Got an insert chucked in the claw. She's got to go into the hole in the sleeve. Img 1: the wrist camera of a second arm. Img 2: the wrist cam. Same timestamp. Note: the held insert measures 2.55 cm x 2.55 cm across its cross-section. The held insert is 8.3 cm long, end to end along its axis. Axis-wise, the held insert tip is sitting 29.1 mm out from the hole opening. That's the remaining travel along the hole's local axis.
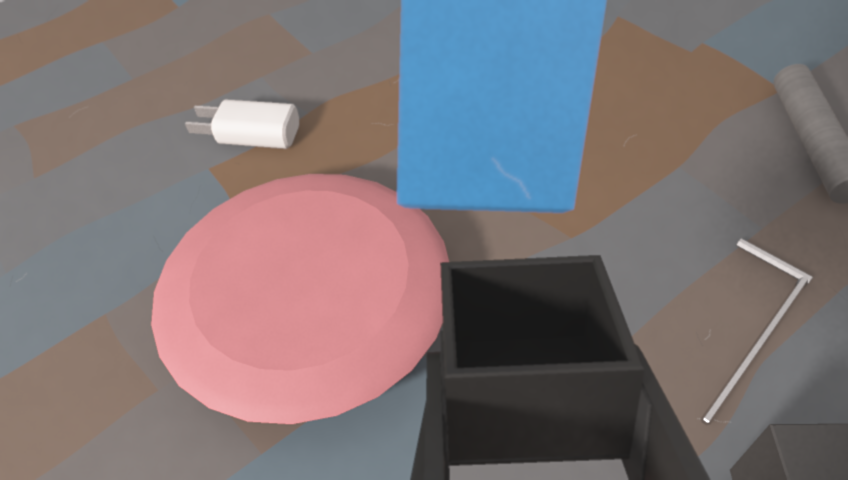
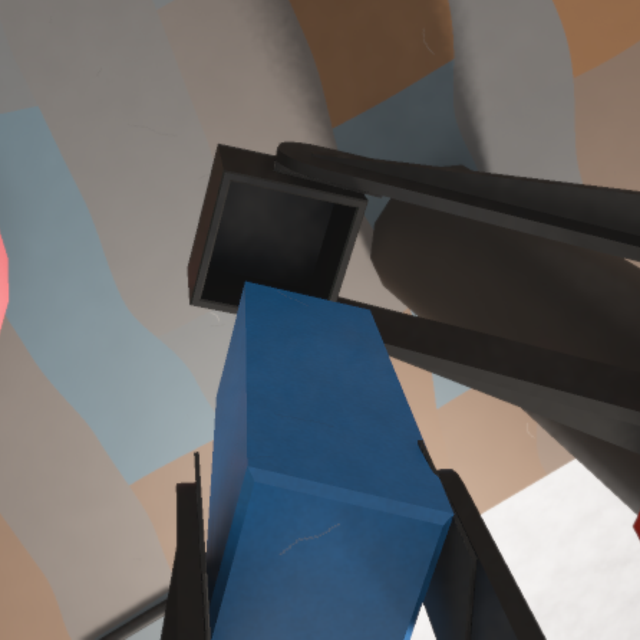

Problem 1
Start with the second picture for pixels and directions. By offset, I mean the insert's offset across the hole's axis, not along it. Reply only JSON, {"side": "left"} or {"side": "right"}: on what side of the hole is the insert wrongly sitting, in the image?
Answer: {"side": "left"}
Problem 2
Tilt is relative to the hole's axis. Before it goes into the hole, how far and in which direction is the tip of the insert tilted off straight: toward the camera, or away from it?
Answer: 8° away from the camera
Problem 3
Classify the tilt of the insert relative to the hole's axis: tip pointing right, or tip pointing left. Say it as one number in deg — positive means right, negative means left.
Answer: +2
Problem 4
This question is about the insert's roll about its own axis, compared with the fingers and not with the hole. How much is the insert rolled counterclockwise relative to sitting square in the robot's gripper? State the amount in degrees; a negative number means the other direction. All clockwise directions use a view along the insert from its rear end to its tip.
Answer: -16
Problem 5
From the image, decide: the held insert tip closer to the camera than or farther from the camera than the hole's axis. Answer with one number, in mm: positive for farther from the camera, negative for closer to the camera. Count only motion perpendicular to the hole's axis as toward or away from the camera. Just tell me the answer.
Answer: +9.6
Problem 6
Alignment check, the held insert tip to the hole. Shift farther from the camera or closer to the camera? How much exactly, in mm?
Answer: 9.6 mm closer
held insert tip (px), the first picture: (477, 180)
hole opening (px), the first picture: (530, 308)
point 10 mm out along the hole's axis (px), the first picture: (532, 265)
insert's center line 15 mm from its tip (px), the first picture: (485, 87)
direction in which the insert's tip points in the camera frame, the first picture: [-0.04, 0.89, 0.46]
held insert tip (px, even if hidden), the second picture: (291, 352)
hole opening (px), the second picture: (277, 254)
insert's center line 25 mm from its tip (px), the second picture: (298, 400)
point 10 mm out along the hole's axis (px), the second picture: (282, 271)
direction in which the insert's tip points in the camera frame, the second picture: [0.08, -0.29, 0.95]
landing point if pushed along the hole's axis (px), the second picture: (275, 295)
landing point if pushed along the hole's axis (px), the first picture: (479, 318)
